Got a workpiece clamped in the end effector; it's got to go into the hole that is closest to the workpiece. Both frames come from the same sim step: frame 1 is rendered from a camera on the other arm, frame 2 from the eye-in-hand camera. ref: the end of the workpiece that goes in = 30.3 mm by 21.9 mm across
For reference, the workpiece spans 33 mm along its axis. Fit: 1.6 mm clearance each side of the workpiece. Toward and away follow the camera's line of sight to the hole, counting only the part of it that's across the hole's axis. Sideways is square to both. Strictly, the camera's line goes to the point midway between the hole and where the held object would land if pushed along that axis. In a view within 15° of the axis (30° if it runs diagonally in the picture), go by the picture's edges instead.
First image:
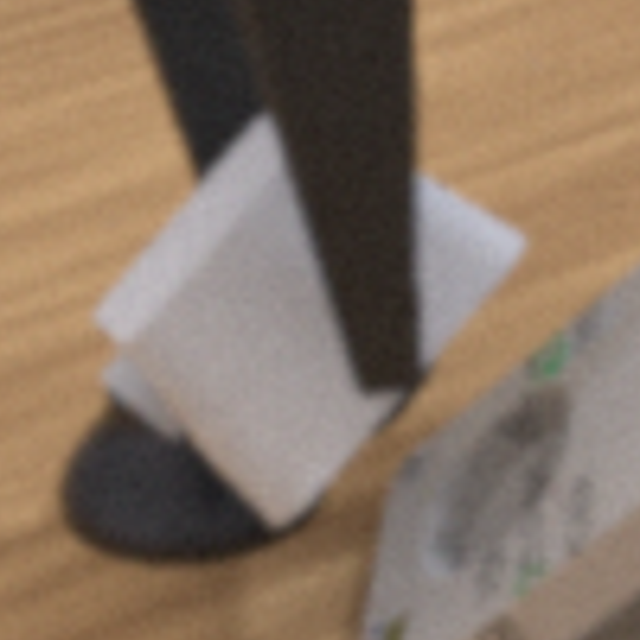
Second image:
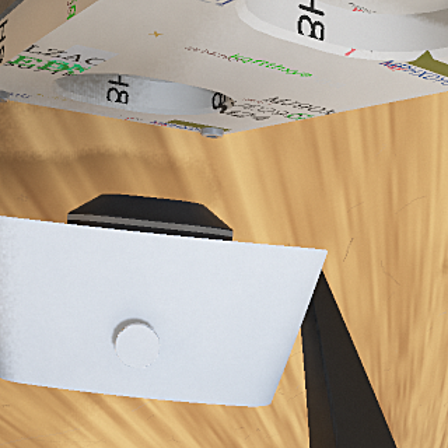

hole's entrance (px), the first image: (495, 479)
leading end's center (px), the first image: (394, 394)
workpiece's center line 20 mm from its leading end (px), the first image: (277, 290)
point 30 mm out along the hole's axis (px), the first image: (329, 332)
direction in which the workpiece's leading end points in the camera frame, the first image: [0.72, 0.61, 0.33]
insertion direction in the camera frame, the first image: [0.71, 0.60, 0.36]
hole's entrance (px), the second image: (143, 96)
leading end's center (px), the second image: (152, 200)
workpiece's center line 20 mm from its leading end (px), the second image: (141, 309)
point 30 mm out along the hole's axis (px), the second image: (132, 258)
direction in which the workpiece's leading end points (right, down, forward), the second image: [0.10, -0.98, 0.16]
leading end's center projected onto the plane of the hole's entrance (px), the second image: (159, 98)
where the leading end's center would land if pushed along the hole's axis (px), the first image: (499, 486)
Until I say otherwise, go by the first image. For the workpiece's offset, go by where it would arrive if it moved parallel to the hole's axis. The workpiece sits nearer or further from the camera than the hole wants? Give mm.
Nearer, 3 mm.
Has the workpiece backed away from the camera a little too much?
No
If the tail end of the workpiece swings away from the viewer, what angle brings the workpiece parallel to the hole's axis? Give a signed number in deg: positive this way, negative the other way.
-2
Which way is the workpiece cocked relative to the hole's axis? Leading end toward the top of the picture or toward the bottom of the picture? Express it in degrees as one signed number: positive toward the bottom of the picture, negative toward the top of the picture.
0
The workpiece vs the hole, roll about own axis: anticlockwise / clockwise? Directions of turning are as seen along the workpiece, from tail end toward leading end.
anticlockwise
